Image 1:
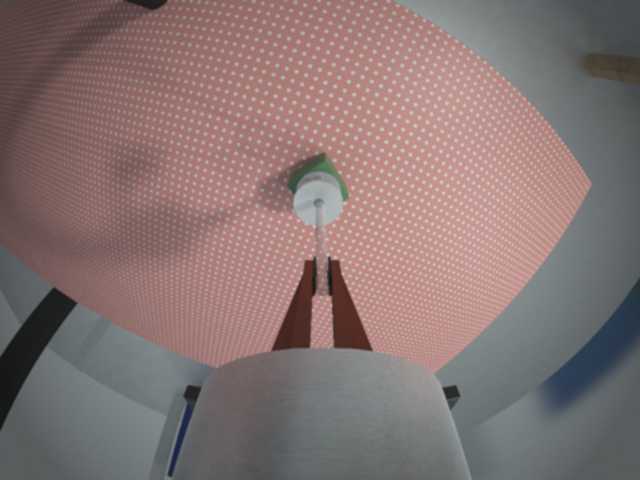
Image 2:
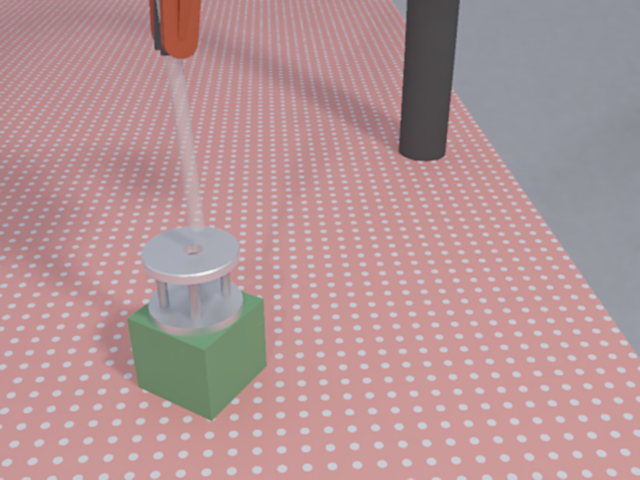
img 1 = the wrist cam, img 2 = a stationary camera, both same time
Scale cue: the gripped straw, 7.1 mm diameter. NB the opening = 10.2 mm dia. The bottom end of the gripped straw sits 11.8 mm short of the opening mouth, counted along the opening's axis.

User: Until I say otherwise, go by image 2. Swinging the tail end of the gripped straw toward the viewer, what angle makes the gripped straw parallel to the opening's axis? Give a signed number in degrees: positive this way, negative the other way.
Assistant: -2
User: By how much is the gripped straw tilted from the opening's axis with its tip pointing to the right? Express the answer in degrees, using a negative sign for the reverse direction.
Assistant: 2
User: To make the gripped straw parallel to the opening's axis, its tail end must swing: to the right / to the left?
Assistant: right
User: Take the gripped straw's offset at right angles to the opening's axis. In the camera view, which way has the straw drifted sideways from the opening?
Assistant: To the right
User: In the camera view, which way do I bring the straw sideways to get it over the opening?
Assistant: To the left
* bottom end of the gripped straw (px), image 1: x=319, y=205
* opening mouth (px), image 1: x=318, y=203
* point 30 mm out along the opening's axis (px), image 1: x=318, y=217
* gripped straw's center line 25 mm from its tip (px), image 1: x=320, y=219
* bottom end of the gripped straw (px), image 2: x=197, y=227
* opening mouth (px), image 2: x=192, y=249
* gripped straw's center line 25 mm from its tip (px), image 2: x=190, y=180
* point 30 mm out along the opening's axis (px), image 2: x=187, y=193
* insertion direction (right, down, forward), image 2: [0.00, 0.86, 0.51]
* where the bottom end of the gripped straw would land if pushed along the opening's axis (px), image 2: x=199, y=249
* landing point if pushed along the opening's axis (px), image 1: x=319, y=200
